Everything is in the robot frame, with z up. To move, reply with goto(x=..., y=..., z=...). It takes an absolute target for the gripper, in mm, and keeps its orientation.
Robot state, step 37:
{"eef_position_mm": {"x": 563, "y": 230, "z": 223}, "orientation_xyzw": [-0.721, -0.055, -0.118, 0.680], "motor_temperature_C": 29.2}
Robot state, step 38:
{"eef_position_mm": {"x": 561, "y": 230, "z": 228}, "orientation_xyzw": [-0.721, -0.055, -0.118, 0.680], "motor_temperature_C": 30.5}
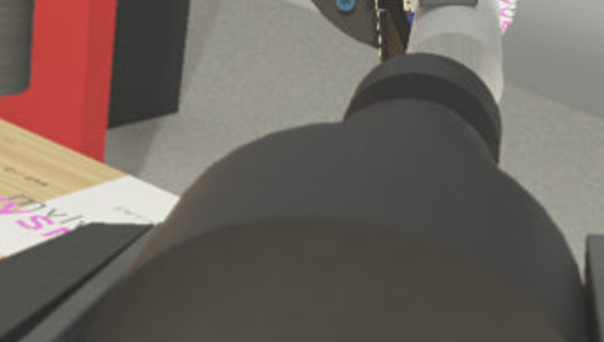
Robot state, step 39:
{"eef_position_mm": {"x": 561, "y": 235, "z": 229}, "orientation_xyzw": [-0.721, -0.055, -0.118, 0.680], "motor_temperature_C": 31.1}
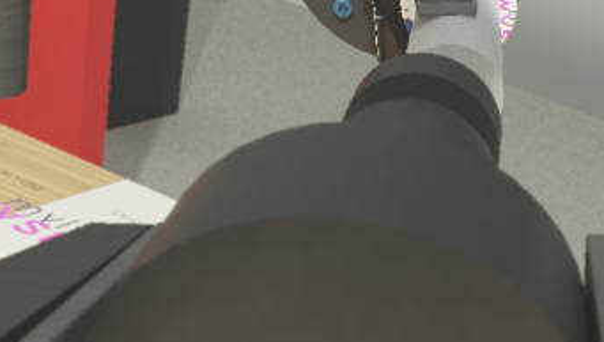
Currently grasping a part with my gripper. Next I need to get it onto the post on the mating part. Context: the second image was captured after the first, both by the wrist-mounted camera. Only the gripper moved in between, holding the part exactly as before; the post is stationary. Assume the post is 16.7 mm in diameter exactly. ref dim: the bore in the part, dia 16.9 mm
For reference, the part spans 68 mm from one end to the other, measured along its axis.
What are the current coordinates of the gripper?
{"x": 561, "y": 235, "z": 229}
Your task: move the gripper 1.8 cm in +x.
goto(x=579, y=235, z=229)
